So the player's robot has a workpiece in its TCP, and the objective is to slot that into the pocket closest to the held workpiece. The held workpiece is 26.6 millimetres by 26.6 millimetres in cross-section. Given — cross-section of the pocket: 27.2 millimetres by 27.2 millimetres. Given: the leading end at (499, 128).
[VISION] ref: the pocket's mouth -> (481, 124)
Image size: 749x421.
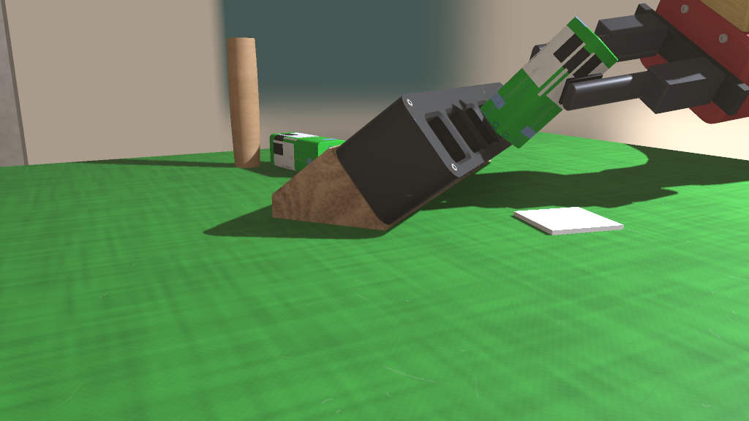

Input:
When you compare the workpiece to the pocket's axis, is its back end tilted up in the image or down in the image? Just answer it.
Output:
Up
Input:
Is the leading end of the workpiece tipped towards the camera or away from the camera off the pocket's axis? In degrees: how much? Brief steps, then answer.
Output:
If it were straight, the workpiece would be seen about 77° from end-on
It's seen about 81° from end-on
Its back end leans 81 - 77 = 4° away from the camera, so its leading end points towards the camera
Final answer: Towards, 4°
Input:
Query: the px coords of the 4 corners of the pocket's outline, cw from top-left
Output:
(463, 107), (474, 105), (498, 139), (488, 144)
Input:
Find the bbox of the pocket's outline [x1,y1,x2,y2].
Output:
[463, 105, 498, 144]
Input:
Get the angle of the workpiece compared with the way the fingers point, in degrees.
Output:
49°
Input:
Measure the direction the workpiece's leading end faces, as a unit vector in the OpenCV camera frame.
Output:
[-0.66, 0.64, 0.39]
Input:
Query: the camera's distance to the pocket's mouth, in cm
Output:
37.4 cm
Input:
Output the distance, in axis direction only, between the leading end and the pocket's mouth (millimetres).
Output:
9.1 mm
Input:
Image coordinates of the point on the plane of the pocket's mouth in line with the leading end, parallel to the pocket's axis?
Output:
(487, 137)
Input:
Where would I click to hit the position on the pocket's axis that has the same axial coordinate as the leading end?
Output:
(493, 115)
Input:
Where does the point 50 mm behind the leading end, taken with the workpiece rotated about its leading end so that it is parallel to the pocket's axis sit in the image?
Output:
(571, 77)
